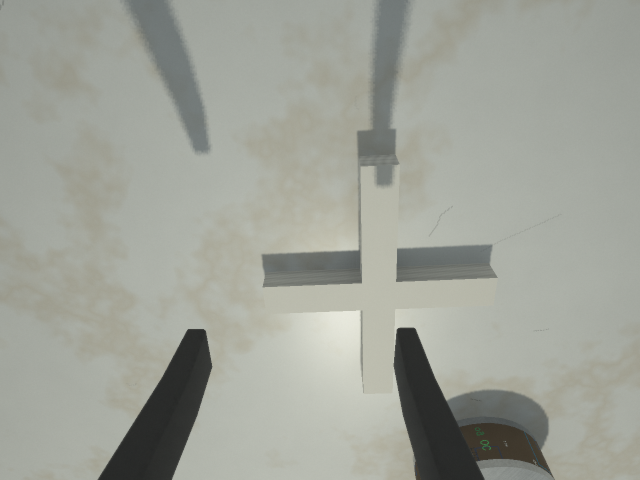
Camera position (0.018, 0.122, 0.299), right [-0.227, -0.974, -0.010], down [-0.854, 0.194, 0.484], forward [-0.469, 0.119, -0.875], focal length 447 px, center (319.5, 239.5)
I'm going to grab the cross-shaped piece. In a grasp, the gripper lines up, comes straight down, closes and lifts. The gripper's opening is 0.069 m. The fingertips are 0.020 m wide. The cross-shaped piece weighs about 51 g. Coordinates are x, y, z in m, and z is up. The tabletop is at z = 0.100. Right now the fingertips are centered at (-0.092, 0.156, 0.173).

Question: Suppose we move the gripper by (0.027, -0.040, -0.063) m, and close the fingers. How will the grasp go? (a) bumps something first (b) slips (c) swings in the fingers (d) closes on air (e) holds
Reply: e

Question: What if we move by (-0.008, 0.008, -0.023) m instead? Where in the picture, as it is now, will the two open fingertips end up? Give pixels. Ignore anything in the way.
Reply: (209, 328) and (371, 327)

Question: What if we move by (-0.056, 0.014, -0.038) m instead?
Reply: (238, 382) and (374, 382)
